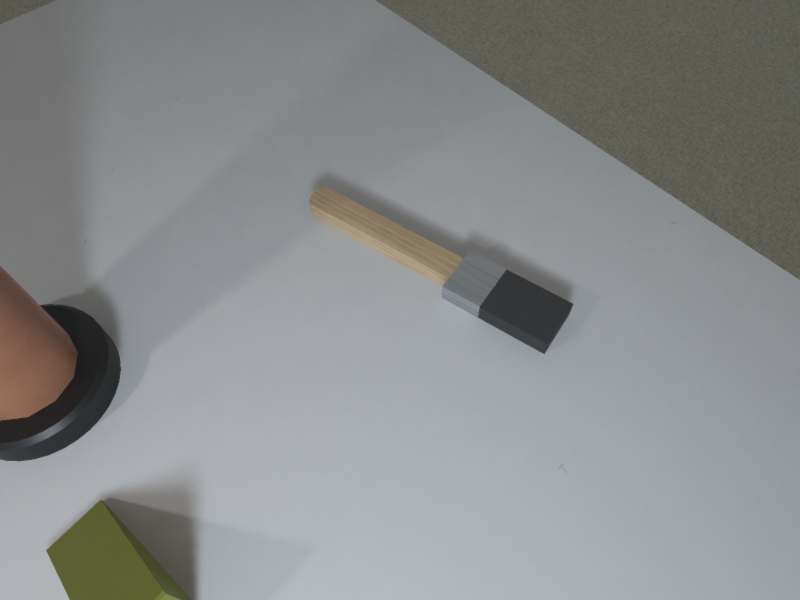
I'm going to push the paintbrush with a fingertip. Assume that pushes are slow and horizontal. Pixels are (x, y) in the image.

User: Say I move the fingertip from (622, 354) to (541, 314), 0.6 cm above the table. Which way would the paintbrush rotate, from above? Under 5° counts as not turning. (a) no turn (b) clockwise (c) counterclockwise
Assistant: a
